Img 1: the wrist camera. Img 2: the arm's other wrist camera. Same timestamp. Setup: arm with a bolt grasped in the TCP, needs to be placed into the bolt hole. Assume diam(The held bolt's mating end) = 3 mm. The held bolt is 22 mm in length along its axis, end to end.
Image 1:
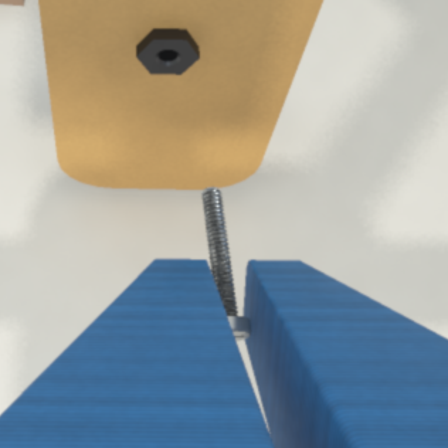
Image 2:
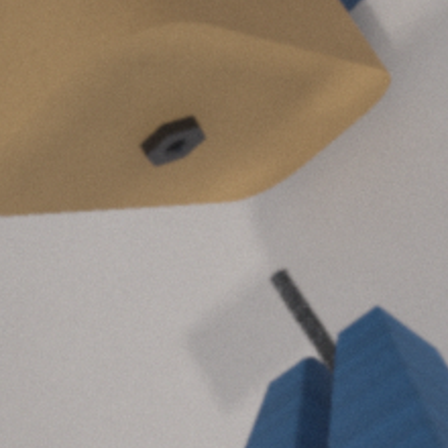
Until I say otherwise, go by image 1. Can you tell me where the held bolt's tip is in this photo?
(211,191)
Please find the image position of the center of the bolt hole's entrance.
(167,57)
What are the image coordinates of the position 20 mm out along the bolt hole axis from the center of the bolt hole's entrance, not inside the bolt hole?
(170,165)
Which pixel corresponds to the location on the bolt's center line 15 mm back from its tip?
(224,289)
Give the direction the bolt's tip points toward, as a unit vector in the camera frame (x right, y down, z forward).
[-0.07, -0.90, 0.42]
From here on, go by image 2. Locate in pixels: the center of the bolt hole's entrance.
(177,147)
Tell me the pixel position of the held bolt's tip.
(277,273)
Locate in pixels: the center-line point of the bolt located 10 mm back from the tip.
(318,335)
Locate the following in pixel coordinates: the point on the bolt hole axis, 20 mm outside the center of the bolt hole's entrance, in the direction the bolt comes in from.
(240,260)
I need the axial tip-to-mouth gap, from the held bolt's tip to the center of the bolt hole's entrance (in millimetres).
25 mm
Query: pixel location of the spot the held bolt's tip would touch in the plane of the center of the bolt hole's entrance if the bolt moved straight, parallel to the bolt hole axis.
(191,123)
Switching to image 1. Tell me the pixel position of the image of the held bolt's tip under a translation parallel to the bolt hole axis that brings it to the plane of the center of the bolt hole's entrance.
(204,49)
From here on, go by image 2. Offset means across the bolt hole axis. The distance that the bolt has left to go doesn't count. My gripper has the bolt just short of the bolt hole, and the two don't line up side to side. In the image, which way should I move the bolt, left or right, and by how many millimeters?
Left, 4 mm
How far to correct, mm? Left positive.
4 mm
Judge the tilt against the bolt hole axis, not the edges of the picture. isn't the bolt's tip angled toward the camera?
no
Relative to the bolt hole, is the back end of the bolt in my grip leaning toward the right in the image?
Yes
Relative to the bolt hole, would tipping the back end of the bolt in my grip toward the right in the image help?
No
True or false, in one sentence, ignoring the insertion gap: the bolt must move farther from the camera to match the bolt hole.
True, it must move farther from the camera.
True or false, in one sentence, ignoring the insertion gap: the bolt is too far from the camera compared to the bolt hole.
False, it is not too far from the camera.
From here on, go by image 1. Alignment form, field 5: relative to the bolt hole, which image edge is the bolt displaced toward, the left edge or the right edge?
Right edge
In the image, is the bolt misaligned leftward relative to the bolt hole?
No
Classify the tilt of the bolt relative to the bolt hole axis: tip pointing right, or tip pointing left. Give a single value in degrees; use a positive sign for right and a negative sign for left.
-4.3
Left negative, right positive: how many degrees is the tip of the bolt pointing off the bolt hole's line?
-4.3°
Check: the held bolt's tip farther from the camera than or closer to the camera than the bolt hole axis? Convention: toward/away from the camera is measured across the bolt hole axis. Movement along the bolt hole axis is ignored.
closer
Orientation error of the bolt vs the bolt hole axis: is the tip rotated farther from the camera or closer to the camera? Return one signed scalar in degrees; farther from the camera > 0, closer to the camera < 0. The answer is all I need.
-0.6
